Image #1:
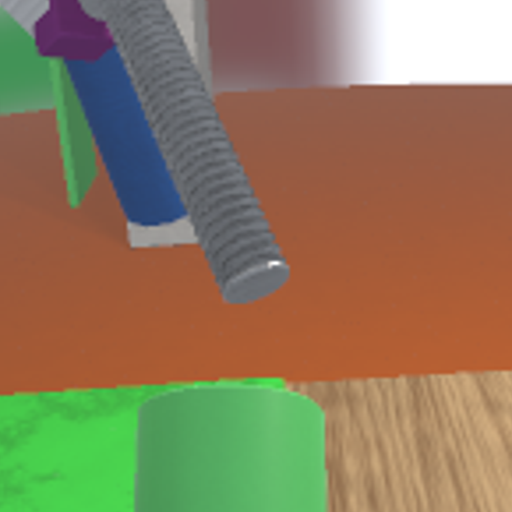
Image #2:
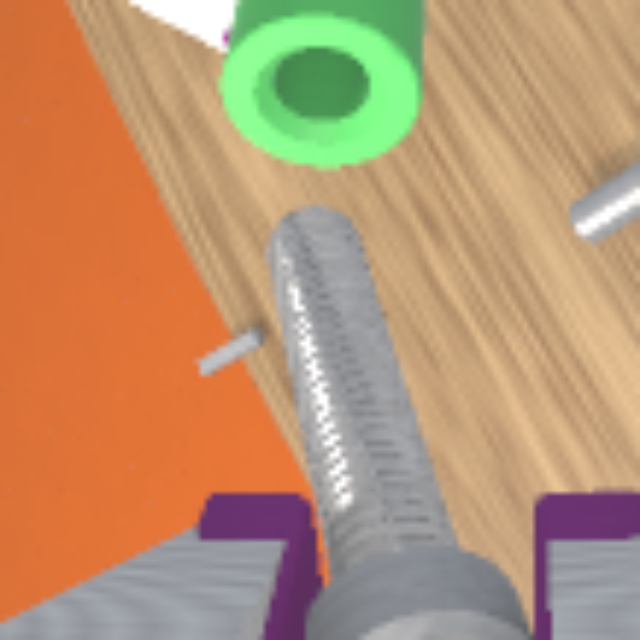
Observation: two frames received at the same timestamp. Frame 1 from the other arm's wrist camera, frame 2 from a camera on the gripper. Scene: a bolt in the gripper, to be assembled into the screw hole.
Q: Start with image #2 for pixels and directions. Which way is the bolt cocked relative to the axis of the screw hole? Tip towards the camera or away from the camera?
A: Away

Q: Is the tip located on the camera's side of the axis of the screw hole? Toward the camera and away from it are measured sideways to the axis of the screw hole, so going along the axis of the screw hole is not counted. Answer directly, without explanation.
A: No

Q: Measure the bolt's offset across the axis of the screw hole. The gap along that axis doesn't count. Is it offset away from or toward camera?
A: Away

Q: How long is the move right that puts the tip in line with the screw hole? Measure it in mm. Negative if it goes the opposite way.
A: -1.0

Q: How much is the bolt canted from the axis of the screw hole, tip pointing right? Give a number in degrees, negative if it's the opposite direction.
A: -9

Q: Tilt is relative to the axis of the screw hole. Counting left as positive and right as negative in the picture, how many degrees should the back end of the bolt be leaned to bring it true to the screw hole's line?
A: 9°
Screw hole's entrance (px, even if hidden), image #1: [230, 413]
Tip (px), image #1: [257, 286]
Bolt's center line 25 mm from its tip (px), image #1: [192, 139]
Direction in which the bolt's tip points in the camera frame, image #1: [0.40, 0.89, -0.24]
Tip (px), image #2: [313, 246]
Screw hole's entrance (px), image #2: [320, 96]
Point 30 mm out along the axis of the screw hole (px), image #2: [297, 303]
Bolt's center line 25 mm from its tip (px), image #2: [346, 376]
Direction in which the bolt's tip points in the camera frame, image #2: [-0.25, -0.42, 0.87]
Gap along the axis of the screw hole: 18.5 mm
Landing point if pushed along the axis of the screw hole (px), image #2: [326, 125]
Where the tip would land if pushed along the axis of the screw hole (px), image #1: [257, 421]

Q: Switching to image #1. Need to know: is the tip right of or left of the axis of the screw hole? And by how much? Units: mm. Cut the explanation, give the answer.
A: 3.2 mm right

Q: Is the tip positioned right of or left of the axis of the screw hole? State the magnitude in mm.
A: 3.2 mm right
